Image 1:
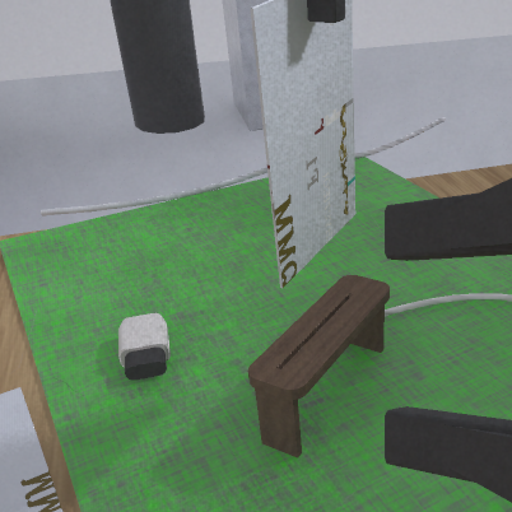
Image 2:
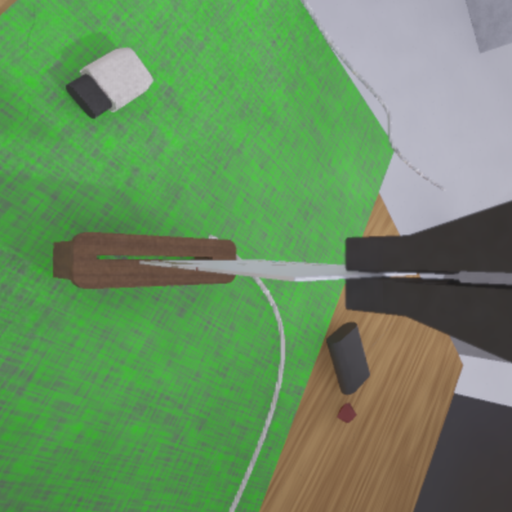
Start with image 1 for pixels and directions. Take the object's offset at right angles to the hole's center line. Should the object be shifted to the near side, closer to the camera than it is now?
Yes
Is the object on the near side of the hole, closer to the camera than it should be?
No
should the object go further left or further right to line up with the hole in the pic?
further left
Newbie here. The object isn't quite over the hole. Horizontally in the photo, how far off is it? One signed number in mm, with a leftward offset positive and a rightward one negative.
-2.7 mm
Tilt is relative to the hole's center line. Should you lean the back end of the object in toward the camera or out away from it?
away
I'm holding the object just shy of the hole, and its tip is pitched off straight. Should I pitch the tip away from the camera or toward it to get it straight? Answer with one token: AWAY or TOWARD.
TOWARD
